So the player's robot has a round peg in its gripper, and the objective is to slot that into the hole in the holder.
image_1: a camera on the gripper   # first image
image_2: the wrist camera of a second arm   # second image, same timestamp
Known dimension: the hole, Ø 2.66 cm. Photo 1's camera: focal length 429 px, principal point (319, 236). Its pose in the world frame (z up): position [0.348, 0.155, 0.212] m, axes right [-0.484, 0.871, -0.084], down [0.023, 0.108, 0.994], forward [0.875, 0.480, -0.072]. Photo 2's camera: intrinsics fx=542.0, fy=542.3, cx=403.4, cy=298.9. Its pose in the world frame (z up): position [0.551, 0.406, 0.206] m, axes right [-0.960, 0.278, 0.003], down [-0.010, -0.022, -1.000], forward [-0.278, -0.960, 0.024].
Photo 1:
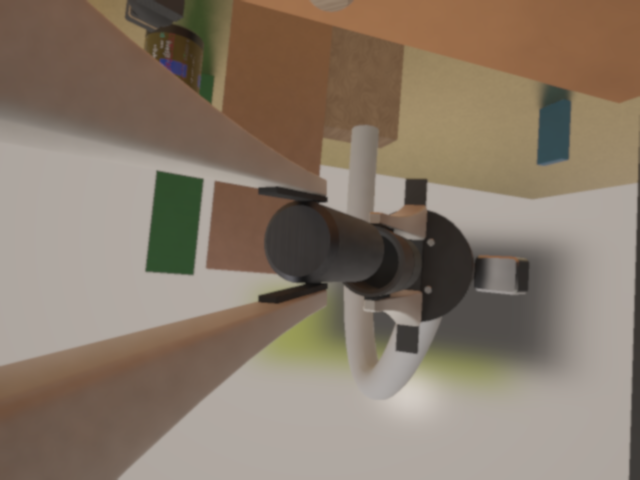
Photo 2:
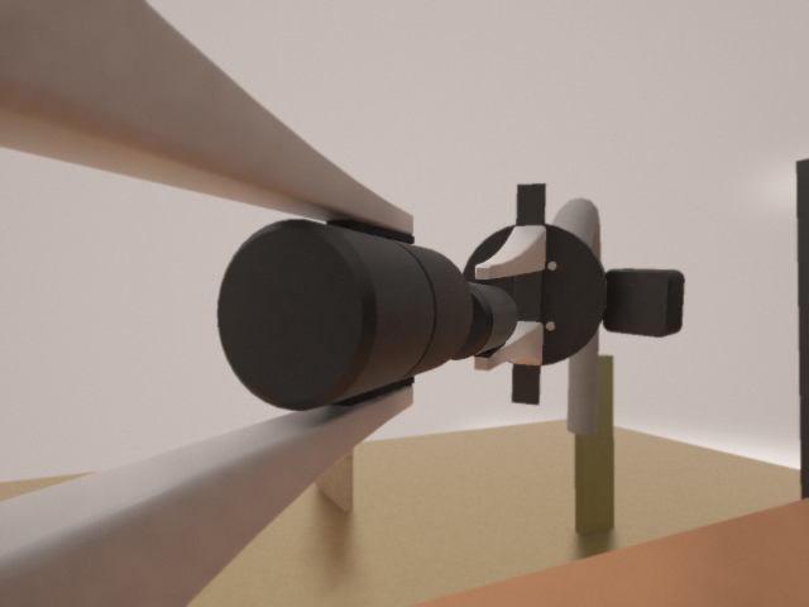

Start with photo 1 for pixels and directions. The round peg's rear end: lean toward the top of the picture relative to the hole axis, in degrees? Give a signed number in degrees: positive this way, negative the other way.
+0.5
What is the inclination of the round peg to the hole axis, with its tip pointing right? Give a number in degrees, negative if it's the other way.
+2.9
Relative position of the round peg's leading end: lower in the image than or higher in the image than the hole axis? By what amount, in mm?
Higher, 3.8 mm
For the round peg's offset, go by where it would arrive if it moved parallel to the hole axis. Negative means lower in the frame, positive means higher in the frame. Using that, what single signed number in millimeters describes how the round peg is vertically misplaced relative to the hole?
+3.8 mm
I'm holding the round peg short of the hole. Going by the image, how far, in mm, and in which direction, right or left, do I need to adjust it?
1.7 mm, left
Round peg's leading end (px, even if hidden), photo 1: (355, 250)
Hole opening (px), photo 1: (369, 261)
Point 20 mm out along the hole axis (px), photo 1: (357, 260)
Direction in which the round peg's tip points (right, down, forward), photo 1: [0.41, 0.08, 0.91]
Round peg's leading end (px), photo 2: (452, 320)
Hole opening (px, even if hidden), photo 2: (412, 309)
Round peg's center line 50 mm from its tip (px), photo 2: (486, 316)
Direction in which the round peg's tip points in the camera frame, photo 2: [-0.35, 0.00, -0.93]
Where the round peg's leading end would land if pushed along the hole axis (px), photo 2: (417, 324)
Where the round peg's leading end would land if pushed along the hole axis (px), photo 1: (372, 252)
